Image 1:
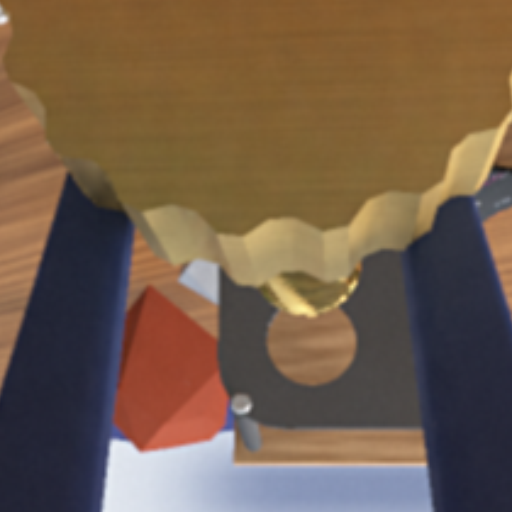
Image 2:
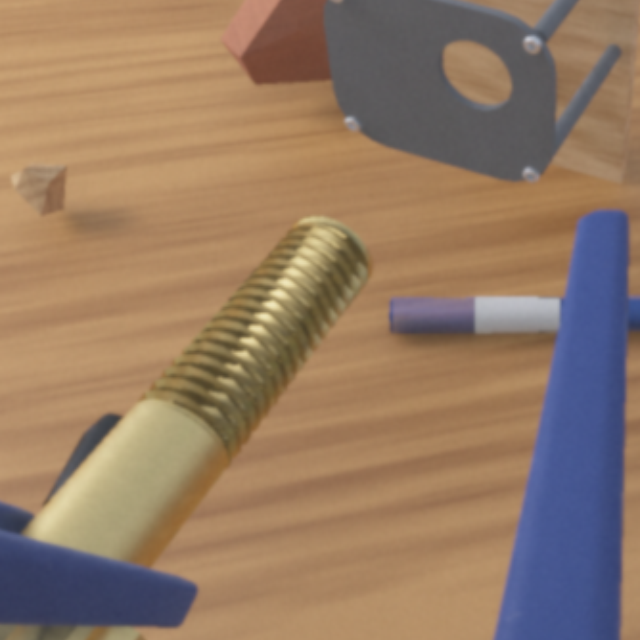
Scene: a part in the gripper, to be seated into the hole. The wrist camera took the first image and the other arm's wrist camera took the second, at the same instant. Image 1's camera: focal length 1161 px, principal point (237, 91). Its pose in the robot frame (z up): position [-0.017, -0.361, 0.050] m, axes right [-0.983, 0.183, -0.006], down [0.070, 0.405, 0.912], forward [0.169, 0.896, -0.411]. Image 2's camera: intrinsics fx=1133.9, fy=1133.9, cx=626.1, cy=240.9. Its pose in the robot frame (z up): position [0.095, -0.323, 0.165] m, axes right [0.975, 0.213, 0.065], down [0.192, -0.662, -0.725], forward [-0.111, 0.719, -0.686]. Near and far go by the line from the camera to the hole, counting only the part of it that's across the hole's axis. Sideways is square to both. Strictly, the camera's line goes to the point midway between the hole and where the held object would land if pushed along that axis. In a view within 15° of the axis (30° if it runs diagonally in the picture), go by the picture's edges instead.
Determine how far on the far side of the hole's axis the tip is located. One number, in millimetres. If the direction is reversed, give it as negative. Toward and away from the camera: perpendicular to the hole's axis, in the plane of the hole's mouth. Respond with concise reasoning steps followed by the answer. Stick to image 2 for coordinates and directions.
Image 2: tip at (333, 251), hole at (474, 76)
Image 1: tip at (305, 260), hole at (311, 339)
Let g be the gap along the axis, d the offset away from image 2's camera, and s the offset to the right in image 2
s ≈ 0.1 mm
In image 2 it looks 47.9 mm out along the axis: 0.68 g + 0.73 d = 47.9
In image 1 it looks 13.5 mm out along the axis: 0.21 g + 0.85 d + 0.49 s = 13.5
Solving: g = 72.7 mm, d = -2.1 mm
Answer: -2.1
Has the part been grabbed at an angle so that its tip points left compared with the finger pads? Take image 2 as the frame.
Yes
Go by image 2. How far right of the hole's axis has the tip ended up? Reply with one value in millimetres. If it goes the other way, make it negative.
0.1
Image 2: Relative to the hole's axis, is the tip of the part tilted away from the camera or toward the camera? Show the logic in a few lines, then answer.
Tip at (333, 251)
50 mm back along its center line: (196, 418)
If it were straight, that would be at (192, 425)
The difference has a component of 7.5 px toward the camera
At about 2.54 px/mm, that's 7.5 / 2.54 = 3.0 mm
Its rear end leans asin(3.0 / 50) = 3° that way, so its tip points away from the camera
Answer: Away
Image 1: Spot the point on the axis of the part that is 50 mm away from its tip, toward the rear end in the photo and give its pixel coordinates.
(294, 177)
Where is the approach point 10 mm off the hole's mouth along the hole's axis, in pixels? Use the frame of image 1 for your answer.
(311, 329)
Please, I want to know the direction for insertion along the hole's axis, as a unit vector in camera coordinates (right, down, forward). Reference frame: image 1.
[0.06, 0.41, 0.91]
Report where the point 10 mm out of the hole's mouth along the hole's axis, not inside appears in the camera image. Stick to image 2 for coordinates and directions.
(457, 97)
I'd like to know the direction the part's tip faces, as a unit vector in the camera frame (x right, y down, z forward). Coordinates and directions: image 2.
[0.31, -0.60, 0.74]
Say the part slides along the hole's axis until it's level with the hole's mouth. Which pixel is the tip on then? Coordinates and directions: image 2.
(479, 71)
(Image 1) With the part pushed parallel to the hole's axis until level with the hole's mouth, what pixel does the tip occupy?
(306, 347)
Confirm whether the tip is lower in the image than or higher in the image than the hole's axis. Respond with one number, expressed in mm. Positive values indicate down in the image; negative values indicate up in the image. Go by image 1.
1.9
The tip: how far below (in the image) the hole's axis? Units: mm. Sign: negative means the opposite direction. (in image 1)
1.9
